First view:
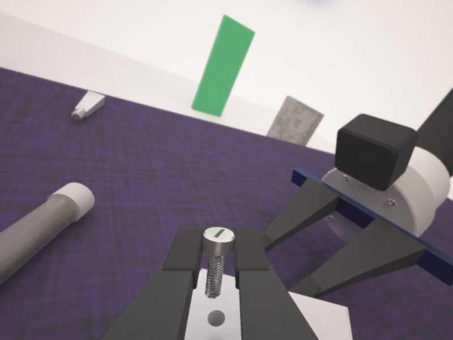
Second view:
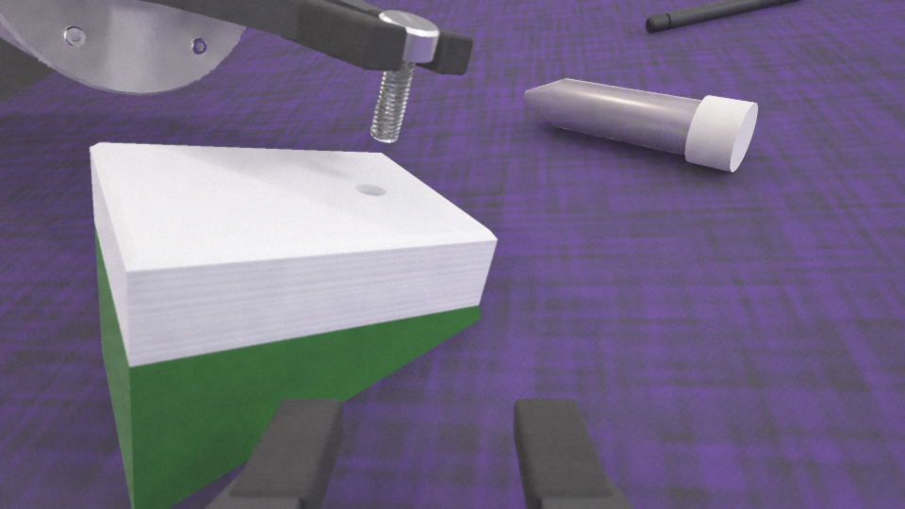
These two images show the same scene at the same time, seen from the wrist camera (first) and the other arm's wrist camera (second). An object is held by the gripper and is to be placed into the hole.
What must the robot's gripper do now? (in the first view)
Tilt the object's tail end 7° left and 9° closer to the camera, pivoting on its tip. Move the object 1.2 mm right. Then guide it straight in.
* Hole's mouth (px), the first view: [216, 318]
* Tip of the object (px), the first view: [212, 293]
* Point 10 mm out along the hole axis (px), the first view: [215, 297]
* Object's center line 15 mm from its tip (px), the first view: [216, 255]
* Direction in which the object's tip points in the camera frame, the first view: [-0.12, 0.98, 0.14]
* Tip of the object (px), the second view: [383, 136]
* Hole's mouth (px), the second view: [370, 189]
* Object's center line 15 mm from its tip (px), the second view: [400, 66]
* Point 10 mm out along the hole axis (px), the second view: [378, 145]
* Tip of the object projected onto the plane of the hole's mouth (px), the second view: [374, 189]
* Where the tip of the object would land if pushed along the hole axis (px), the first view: [213, 317]
